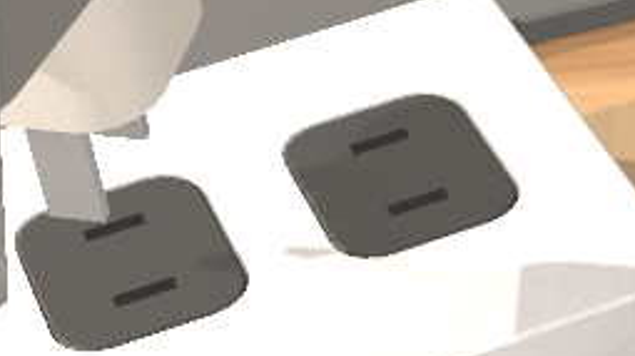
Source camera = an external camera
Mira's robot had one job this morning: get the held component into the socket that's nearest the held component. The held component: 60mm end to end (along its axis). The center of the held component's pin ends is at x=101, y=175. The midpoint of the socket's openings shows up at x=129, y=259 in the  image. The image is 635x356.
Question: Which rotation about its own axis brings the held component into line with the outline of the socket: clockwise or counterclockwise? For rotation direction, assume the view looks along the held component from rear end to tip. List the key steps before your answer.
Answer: Across its tip, its midline runs from x=73, y=172 to x=129, y=178
Matched to the socket, that would run from x=72, y=185 to x=129, y=166
So it's rolled about 36° clockwise
=> Counterclockwise
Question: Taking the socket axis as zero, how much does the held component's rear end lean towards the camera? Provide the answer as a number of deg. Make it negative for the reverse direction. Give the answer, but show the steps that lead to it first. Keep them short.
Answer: If it were straight, the held component would be seen about 54° from end-on
It's seen about 49° from end-on
Its rear end leans 54 - 49 = 5° closer to the camera, so its tip points farther from the camera
=> 5
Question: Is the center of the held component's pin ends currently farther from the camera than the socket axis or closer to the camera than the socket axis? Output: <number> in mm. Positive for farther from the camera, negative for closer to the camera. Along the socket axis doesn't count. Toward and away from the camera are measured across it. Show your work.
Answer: Tip at x=101, y=175, socket at x=129, y=259
Gap along the axis ≈ 12.0 mm
Pushed straight in, it lands at x=123, y=263
Its miss has a component of 2.4 px closer to the camera
Scale that way ≈ 5.59 px/mm
Offset = 2.4 / 5.59 = 0.4 mm
=> -0.4
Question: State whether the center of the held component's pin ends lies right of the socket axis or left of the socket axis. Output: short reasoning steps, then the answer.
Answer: Tip at x=101, y=175, socket at x=129, y=259
Gap along the axis ≈ 12.0 mm
Pushed straight in, it lands at x=123, y=263
Its miss has a component of 7.4 px left
Scale that way ≈ 9.33 px/mm
Offset = 7.4 / 9.33 = 0.8 mm
=> Left
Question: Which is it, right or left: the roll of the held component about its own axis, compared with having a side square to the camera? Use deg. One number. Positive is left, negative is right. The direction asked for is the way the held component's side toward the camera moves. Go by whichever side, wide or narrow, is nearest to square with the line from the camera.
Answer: 30
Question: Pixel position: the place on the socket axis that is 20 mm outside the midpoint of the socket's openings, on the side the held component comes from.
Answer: x=93, y=111
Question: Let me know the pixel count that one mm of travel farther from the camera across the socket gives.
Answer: 5.6
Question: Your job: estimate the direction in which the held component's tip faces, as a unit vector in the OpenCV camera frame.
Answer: [0.07, 0.73, 0.68]
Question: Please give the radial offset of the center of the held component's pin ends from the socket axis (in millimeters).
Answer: 0.9 mm
